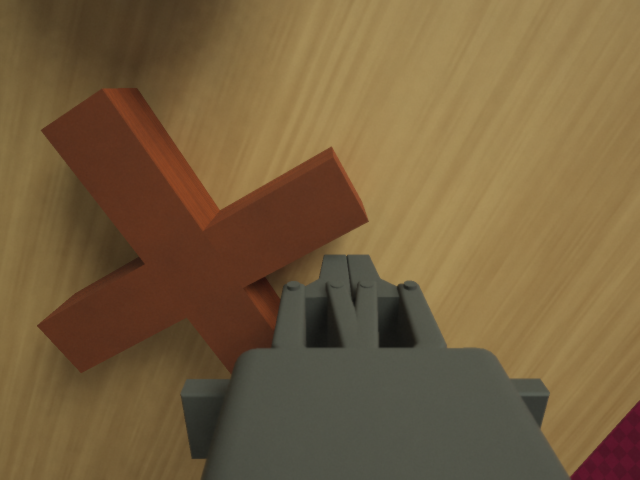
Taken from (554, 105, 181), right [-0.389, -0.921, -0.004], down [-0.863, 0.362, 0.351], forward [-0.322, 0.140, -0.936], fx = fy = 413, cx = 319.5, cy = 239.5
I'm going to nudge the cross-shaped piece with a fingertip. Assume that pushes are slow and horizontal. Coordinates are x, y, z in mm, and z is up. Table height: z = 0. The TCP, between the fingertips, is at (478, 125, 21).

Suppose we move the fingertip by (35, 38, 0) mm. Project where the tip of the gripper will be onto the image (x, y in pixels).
(230, 240)

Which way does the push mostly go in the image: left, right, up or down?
left

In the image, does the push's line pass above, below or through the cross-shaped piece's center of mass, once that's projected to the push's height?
Above it

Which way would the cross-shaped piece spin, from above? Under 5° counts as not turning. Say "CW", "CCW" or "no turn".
CCW
